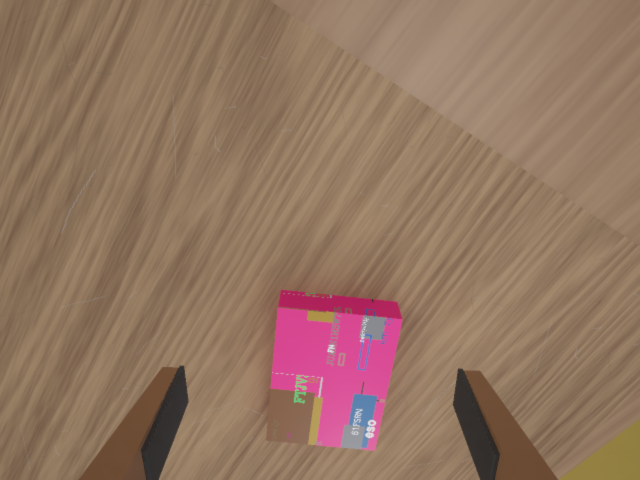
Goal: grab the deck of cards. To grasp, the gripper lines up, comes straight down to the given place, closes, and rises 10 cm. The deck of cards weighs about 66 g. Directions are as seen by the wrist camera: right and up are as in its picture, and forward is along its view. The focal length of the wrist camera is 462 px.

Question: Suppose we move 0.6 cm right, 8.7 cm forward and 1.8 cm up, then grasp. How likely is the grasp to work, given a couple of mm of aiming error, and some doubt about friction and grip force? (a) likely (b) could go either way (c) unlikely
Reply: b

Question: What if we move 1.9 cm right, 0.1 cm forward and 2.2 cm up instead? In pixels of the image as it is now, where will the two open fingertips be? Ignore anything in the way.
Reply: (249, 310) and (516, 313)

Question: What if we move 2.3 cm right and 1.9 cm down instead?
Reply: (263, 445) and (531, 449)

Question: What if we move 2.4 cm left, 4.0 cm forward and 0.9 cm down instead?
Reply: (153, 374) and (362, 377)
